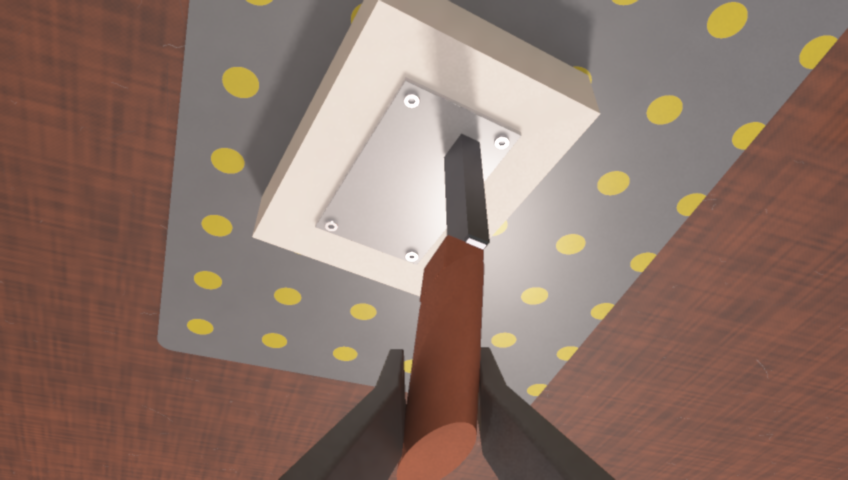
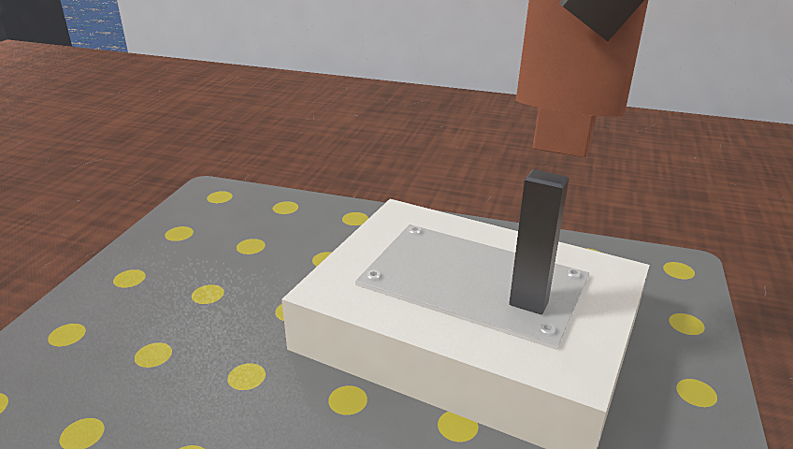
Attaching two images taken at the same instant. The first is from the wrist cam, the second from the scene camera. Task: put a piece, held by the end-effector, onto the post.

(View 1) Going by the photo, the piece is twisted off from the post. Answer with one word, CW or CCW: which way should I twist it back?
CW

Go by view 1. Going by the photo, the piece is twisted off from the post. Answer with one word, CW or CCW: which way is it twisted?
CCW

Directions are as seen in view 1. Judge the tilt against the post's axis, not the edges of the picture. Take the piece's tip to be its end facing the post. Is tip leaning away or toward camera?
away

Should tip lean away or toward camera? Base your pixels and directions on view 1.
toward
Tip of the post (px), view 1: (468, 252)
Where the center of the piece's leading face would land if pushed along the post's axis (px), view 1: (452, 241)
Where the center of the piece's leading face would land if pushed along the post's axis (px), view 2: (558, 169)

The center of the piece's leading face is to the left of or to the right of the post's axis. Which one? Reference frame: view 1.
Left

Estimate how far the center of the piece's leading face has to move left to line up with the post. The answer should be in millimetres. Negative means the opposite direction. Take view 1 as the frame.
-5
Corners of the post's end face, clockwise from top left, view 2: (533, 169), (566, 176), (561, 184), (528, 176)
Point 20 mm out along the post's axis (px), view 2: (555, 121)

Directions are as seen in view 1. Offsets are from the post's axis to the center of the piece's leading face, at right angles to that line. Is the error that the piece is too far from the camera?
No
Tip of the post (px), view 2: (547, 176)

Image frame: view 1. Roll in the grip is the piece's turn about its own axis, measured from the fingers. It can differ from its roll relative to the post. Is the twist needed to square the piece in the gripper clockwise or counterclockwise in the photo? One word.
counterclockwise

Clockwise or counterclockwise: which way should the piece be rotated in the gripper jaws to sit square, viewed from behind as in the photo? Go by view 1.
Counterclockwise
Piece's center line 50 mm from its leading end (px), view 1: (440, 393)
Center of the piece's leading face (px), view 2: (561, 147)
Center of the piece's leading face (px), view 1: (453, 259)

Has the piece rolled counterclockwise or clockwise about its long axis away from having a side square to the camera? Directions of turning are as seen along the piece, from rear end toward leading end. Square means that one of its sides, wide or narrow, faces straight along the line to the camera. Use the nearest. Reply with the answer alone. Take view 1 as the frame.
Clockwise

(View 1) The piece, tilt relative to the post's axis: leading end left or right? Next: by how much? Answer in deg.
Right, 6 degrees
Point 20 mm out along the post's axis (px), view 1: (471, 299)
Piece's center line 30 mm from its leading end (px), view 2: (576, 58)

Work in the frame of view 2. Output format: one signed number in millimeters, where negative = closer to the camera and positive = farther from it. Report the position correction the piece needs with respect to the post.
-7

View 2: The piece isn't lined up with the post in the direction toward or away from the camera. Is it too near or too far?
Too far

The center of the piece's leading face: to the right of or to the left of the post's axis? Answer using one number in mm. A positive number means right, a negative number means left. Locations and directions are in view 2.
3

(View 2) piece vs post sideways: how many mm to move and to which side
3 mm, left
